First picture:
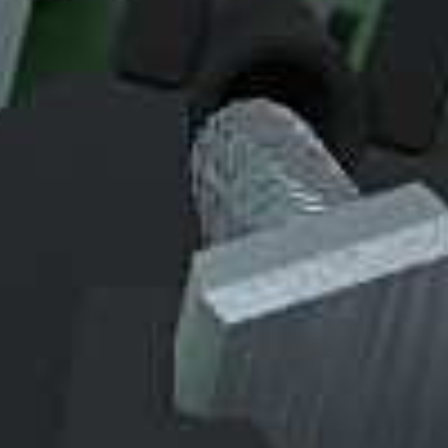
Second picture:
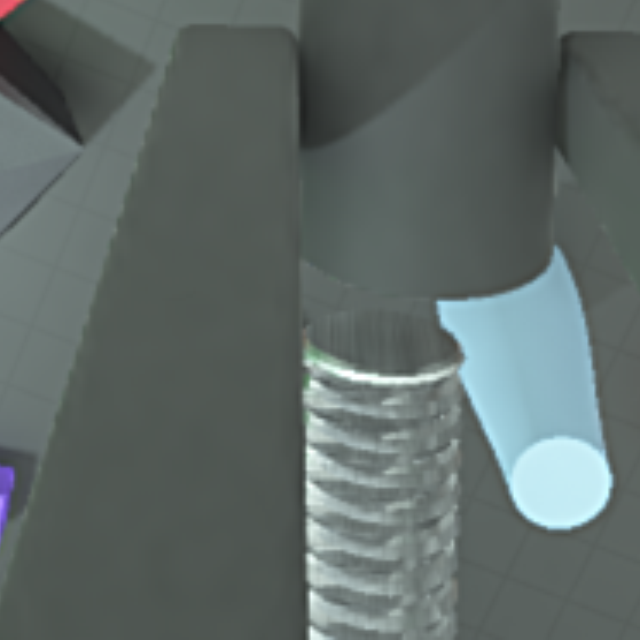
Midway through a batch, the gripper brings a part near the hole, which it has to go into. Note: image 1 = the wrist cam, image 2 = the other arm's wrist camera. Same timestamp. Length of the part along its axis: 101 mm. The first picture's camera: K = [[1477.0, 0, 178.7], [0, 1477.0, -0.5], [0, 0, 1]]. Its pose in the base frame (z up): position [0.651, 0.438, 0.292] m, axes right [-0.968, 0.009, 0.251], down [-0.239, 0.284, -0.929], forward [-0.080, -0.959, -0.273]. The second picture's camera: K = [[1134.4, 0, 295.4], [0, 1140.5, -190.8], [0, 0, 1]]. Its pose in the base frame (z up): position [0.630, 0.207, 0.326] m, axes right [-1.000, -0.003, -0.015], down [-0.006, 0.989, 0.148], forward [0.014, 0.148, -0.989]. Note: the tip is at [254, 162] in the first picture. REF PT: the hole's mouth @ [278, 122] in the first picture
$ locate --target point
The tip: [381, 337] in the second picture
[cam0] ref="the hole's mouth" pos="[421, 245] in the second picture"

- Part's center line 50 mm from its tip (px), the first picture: [298, 258]
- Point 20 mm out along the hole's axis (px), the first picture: [294, 164]
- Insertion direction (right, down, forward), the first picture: [-0.02, -0.16, 0.99]
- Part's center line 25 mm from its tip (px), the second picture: [370, 616]
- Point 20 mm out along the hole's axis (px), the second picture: [415, 462]
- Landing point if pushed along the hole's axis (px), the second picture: [384, 230]
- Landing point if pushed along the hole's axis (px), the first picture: [248, 141]

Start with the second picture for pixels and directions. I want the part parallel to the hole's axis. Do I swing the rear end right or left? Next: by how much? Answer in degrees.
Right, 1 deg

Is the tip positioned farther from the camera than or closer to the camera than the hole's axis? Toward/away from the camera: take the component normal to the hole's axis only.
Farther

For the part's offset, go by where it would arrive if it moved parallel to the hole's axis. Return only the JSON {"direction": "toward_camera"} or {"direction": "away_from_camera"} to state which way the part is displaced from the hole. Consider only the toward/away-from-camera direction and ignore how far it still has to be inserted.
{"direction": "away_from_camera"}

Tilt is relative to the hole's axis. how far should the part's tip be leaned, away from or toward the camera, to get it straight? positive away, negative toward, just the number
-6°

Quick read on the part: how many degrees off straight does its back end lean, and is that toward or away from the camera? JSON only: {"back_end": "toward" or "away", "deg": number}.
{"back_end": "toward", "deg": 6}
